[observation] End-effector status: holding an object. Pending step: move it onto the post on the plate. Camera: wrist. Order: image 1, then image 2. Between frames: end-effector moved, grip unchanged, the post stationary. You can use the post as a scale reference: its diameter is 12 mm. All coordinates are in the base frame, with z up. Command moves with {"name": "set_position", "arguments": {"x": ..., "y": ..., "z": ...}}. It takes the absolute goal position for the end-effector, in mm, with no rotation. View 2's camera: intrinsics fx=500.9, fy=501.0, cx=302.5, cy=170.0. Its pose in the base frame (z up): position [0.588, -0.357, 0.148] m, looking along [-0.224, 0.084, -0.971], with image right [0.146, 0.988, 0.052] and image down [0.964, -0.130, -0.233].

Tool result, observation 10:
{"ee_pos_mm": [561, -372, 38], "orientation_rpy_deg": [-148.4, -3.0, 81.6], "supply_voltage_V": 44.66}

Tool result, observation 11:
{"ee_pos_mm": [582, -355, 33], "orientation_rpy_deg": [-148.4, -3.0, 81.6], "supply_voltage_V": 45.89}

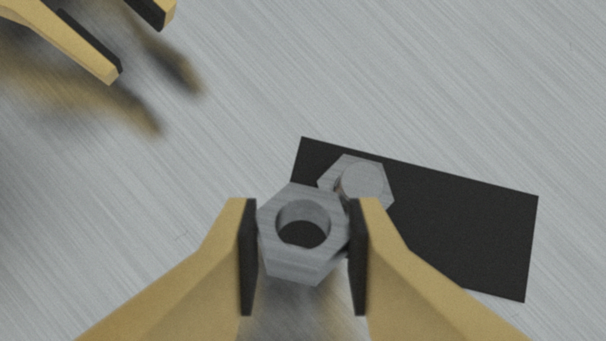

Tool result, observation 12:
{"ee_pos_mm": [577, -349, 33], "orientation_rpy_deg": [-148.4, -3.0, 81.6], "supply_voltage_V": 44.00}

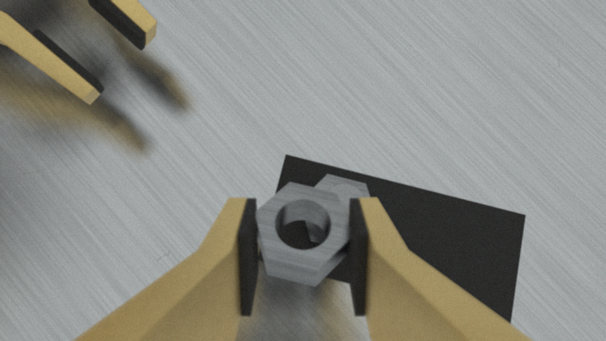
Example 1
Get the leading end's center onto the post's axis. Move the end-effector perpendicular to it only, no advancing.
{"name": "set_position", "arguments": {"x": 568, "y": -337, "z": 33}}
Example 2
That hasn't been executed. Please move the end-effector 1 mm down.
{"name": "set_position", "arguments": {"x": 577, "y": -349, "z": 32}}
